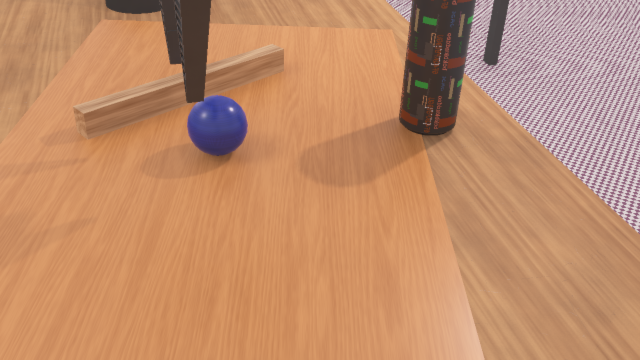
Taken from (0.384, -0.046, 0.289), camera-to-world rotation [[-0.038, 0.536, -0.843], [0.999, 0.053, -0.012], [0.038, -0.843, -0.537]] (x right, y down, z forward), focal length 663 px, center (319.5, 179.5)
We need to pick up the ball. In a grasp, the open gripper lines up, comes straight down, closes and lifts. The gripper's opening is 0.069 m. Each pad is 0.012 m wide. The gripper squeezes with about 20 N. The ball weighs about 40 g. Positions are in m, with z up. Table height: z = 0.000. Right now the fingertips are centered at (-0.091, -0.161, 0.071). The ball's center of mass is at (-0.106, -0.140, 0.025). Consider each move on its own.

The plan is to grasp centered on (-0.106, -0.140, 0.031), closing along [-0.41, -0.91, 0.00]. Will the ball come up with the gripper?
Yes

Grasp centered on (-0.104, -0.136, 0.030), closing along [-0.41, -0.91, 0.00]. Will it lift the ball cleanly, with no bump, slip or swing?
Yes
